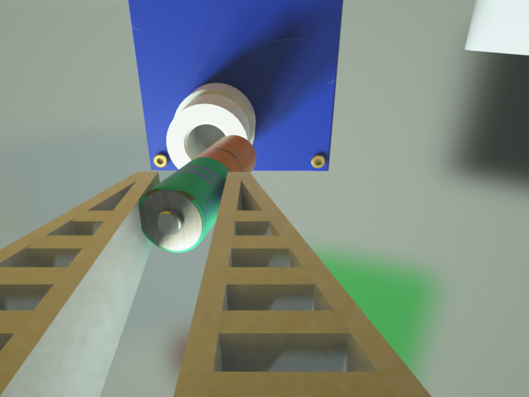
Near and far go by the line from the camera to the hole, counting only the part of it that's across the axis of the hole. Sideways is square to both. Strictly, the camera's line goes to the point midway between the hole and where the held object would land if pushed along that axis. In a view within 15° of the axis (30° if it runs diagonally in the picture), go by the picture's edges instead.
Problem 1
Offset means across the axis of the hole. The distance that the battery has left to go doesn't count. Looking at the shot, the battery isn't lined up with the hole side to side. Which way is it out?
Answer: Right
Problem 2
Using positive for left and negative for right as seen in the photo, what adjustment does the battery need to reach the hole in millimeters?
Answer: +10 mm
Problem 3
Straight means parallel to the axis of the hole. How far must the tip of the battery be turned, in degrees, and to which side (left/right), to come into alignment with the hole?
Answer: 11 degrees, left
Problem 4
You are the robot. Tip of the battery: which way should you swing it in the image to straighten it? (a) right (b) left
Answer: b
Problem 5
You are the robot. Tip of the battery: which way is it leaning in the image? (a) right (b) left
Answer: a
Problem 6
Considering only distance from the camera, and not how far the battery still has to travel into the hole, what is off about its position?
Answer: It is too close to the camera
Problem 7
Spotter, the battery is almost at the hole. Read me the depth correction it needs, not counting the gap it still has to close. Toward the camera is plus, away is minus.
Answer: -5 mm
